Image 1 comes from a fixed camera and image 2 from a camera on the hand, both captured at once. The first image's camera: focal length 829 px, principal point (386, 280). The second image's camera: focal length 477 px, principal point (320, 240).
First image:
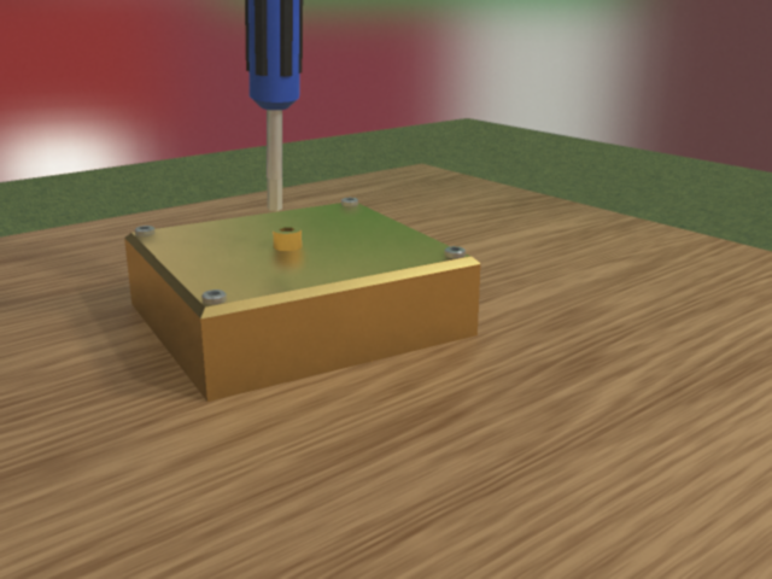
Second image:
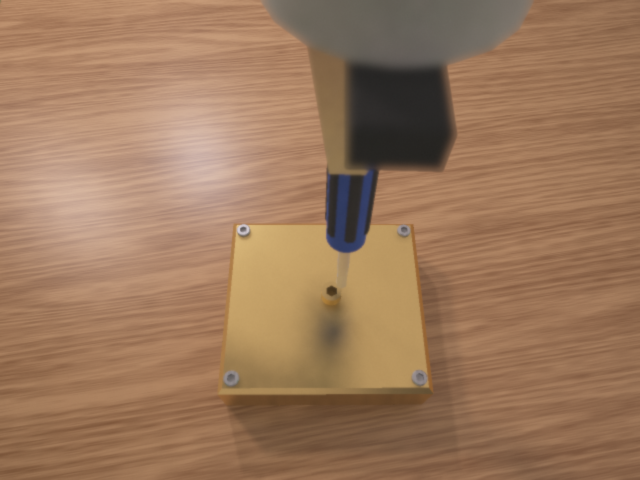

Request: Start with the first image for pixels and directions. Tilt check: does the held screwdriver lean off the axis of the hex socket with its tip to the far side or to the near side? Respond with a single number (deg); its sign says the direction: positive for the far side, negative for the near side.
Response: 5
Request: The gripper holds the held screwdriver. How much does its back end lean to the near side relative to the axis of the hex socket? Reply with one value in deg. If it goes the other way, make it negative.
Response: 5
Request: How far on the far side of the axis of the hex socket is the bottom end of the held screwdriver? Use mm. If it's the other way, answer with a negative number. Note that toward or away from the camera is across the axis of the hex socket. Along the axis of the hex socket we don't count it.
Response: -1.4
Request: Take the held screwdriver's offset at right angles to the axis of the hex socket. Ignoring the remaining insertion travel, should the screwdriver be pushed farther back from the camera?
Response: Yes.
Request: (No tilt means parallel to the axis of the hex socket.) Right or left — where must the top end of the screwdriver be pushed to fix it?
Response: It must be pushed to the left.
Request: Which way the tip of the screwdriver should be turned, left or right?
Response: It should be turned to the right.
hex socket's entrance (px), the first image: (287, 229)
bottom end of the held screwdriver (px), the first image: (274, 209)
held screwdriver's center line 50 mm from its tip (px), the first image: (274, 35)
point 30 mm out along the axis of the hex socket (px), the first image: (283, 130)
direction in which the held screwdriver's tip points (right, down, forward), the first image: [-0.05, 0.90, 0.42]
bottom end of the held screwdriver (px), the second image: (341, 284)
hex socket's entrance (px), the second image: (331, 290)
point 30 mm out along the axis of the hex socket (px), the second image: (334, 258)
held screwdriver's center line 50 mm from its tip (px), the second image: (348, 206)
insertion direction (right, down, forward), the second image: [-0.01, 0.49, 0.87]
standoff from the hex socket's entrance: 6.9 mm
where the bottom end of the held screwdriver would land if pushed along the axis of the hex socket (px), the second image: (340, 290)
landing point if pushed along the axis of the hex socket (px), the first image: (275, 231)
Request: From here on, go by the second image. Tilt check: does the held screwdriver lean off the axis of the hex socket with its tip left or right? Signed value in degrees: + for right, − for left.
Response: 1
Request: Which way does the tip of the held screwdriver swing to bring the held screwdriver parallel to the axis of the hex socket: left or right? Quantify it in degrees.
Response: left, 1 degree
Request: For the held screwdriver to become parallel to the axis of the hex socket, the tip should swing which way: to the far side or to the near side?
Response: far side
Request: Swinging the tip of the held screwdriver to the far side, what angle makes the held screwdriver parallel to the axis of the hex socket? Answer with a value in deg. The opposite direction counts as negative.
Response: 6
